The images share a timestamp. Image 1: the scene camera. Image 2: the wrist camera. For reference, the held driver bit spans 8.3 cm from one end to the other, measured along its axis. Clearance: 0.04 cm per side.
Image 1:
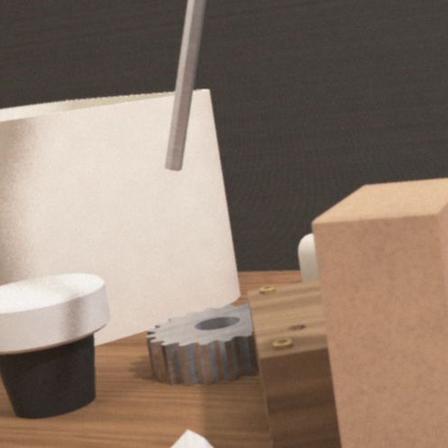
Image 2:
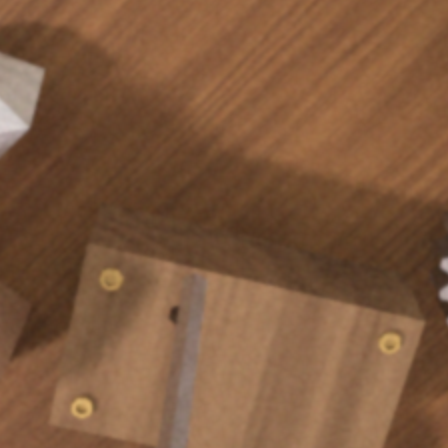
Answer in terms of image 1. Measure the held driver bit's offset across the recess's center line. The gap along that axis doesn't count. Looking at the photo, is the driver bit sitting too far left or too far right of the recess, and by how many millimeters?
Too far left, 22.2 mm
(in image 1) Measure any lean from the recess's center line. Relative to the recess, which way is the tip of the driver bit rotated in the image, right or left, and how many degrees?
Left, 17 degrees
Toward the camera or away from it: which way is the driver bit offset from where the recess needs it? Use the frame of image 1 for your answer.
Toward
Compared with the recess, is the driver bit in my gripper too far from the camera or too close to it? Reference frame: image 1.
It's too close to the camera.
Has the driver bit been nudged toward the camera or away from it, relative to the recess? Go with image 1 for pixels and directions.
Toward it
